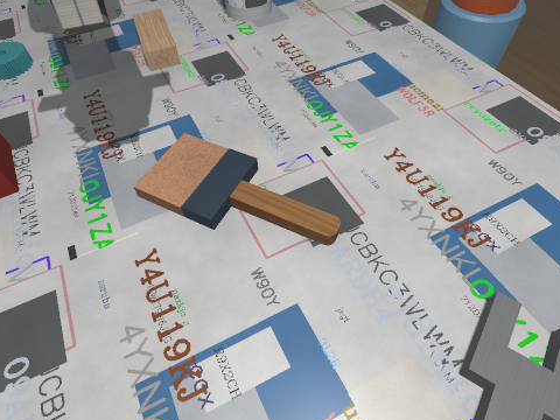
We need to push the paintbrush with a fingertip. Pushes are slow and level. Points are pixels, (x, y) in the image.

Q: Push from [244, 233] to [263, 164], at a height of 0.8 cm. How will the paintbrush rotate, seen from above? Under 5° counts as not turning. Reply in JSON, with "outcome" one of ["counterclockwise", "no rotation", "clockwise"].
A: {"outcome": "counterclockwise"}
